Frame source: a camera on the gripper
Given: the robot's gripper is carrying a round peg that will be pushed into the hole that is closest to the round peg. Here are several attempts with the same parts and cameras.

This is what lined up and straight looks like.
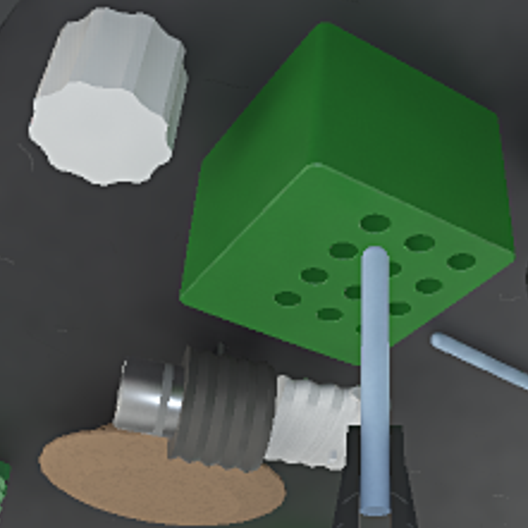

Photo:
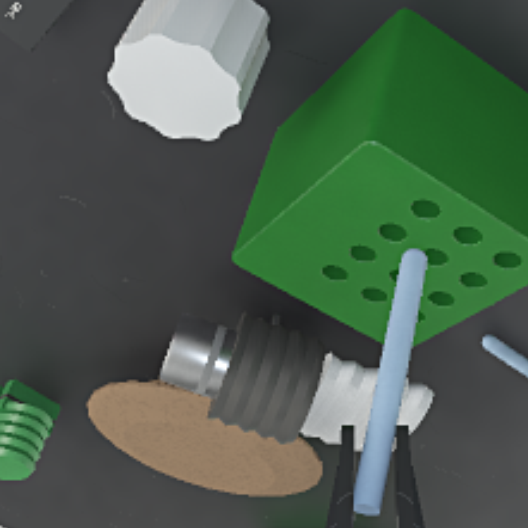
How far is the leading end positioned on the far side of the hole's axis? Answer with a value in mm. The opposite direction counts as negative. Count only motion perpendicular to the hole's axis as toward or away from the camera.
0.1
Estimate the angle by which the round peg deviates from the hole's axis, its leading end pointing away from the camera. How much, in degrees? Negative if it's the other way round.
0.1
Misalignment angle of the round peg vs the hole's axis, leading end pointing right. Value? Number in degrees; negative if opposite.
-0.1
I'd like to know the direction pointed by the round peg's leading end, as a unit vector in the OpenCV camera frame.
[0.18, -0.75, 0.64]
